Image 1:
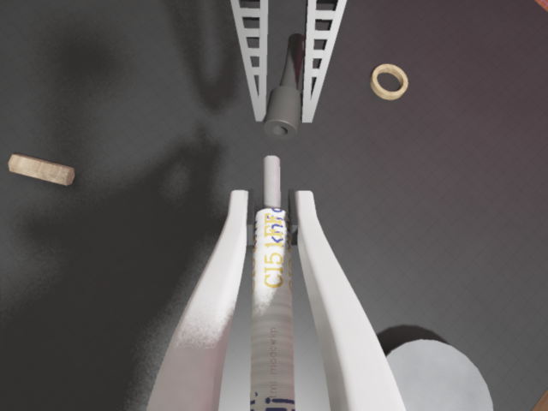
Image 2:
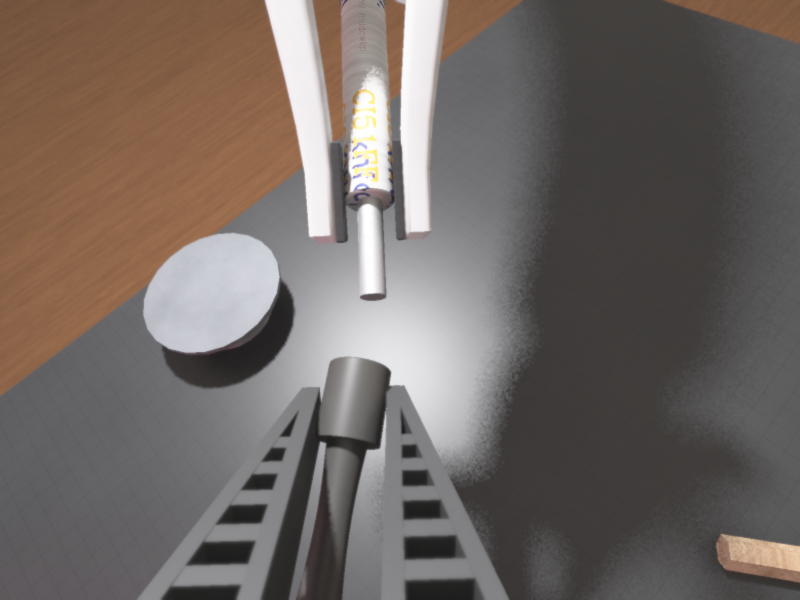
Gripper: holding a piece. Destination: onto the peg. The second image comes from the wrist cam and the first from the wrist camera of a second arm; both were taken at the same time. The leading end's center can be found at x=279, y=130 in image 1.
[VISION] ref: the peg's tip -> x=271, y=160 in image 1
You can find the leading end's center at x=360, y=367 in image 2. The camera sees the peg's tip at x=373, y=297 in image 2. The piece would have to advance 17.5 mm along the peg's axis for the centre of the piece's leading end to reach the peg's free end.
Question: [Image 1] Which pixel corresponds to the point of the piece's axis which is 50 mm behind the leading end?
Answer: x=297, y=43

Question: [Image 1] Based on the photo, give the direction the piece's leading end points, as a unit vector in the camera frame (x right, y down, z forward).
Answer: [-0.18, 0.91, -0.38]

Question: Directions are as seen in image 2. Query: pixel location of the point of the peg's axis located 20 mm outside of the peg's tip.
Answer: x=375, y=376

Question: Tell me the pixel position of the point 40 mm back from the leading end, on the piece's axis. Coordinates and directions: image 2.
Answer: x=328, y=549

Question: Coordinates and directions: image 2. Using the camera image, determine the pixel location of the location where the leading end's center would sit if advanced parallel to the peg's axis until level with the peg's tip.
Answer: x=358, y=299

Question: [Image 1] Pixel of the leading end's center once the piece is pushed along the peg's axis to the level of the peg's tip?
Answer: x=280, y=162

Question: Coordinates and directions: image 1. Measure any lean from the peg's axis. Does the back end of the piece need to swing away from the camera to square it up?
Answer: Yes

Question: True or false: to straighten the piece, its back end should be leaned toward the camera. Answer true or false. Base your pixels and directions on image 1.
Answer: false

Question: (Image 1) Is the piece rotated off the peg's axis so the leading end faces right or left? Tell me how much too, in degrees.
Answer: left, 11°

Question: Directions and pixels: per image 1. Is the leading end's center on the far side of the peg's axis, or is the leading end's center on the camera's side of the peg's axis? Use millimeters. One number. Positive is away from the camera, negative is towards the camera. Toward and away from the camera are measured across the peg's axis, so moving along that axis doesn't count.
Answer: 1.3

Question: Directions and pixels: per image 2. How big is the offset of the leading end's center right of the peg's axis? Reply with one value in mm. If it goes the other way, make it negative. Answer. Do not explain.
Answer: -3.6

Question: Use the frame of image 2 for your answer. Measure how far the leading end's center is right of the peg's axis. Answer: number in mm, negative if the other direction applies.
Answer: -3.6
